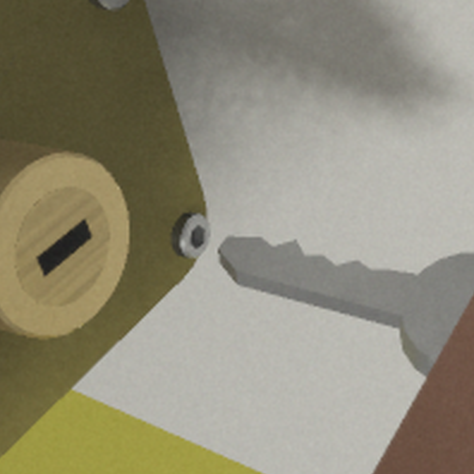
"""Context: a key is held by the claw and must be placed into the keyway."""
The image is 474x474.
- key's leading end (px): (223, 249)
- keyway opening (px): (64, 247)
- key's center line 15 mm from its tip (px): (364, 287)
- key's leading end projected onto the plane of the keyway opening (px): (81, 219)
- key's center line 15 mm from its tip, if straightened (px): (354, 277)
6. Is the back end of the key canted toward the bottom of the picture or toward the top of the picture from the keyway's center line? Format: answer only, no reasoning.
down
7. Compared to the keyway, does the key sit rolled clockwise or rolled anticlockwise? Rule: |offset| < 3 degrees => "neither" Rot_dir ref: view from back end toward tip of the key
neither
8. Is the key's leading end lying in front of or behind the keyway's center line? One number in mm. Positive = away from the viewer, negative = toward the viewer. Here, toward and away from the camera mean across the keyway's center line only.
+1.3
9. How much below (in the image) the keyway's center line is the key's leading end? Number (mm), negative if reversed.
-3.2
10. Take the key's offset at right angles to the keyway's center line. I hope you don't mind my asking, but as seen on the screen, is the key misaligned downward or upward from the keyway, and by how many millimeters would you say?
Upward, 3.2 mm
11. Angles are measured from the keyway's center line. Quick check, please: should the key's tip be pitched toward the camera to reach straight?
No
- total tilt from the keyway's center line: 14 degrees
